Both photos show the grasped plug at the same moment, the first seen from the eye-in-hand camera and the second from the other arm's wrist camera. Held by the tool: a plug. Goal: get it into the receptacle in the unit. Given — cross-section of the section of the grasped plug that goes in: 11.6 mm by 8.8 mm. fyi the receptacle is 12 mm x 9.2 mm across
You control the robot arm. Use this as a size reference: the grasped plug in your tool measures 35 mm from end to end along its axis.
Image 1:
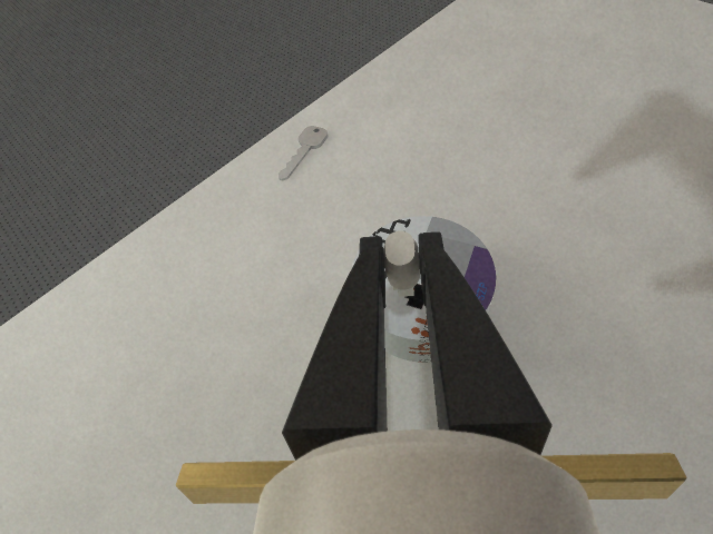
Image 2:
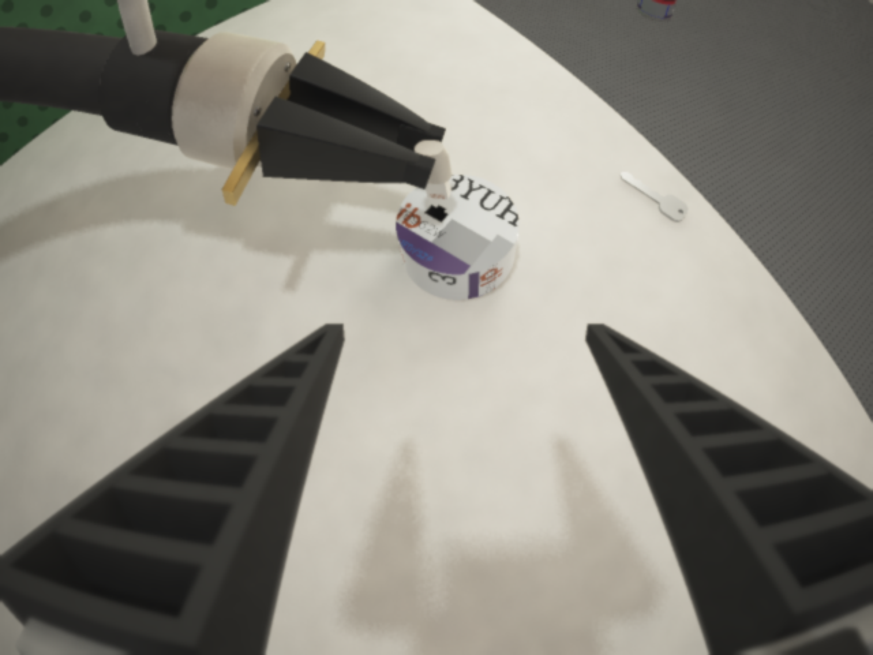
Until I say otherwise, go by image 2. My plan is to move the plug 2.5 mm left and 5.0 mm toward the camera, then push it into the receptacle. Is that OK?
No. Swing the plug's back end 5.2° right and 4.1° toward the camera, pivoting on its tip. Roll it 22.6° clockwise, as seen from its back end. Then make that move, and slide it straight in.
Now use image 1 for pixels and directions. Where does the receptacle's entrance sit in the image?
(418, 296)
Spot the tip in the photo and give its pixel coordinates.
(405, 284)
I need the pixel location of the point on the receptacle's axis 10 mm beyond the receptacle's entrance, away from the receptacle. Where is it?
(418, 285)
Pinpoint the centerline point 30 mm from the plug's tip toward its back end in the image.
(400, 253)
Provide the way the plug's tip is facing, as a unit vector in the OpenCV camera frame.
[0.16, 0.42, 0.89]
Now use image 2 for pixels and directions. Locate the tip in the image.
(439, 194)
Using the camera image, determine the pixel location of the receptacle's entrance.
(436, 213)
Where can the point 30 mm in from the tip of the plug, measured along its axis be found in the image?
(430, 154)
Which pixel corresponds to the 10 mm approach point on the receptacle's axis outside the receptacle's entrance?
(435, 202)
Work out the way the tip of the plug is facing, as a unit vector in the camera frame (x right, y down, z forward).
[0.15, 0.45, 0.88]
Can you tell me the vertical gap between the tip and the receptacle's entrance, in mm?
10.5 mm
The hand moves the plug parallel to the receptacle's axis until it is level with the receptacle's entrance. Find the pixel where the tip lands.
(440, 206)
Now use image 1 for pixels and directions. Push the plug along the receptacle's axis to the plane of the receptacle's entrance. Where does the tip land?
(406, 295)
